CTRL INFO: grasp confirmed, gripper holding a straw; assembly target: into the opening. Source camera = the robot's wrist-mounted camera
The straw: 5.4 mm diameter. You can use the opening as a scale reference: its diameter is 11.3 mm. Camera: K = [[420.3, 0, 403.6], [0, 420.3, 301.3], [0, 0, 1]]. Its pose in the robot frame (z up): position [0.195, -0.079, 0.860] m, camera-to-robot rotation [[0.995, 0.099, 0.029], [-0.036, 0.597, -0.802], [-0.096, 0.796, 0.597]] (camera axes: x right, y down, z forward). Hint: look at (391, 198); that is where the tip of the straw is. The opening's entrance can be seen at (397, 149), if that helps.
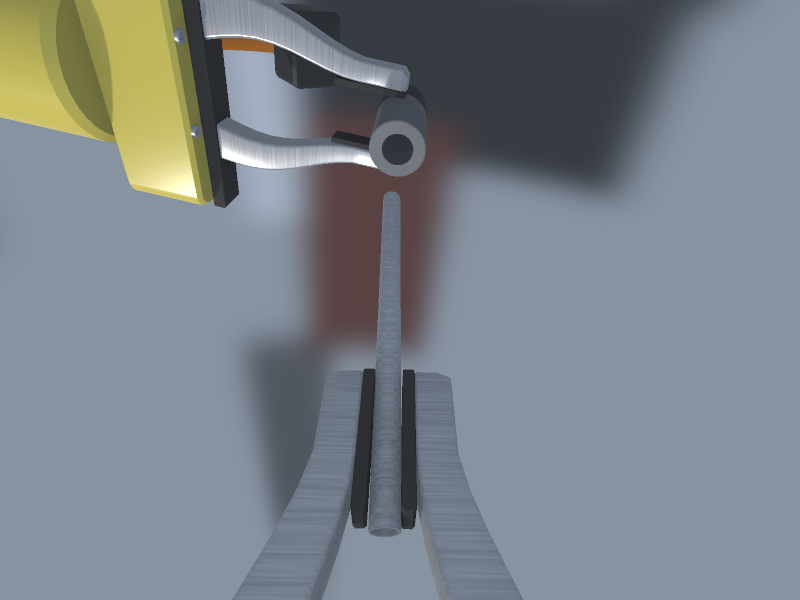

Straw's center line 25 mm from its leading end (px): (390, 248)
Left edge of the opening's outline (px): (381, 147)
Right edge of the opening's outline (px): (413, 152)
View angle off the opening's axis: 22 deg
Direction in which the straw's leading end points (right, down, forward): [-0.01, -0.72, 0.69]
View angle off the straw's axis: 33 deg
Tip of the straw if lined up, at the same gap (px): (393, 181)
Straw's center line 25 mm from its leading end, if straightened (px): (385, 242)
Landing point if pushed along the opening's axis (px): (396, 165)

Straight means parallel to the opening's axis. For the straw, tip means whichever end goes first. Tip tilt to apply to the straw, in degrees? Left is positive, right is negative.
-4°

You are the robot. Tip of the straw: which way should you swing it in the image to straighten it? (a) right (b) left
a

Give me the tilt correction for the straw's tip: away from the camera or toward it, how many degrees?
Away from the camera, 4°

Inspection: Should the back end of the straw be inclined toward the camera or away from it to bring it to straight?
The back end should be inclined 4° toward the camera.

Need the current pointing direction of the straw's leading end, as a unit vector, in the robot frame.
[-0.06, -0.98, -0.16]

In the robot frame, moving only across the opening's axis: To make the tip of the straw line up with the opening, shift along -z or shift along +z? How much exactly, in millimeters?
5.8 mm -z

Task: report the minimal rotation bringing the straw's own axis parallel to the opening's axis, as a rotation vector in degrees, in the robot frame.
[-5, 0, 3]

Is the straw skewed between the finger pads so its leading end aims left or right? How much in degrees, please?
1 deg left

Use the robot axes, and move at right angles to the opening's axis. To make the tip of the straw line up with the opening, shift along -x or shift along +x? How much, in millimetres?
0.0 mm

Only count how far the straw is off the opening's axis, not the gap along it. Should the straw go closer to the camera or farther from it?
Closer

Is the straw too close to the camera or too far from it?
Too far
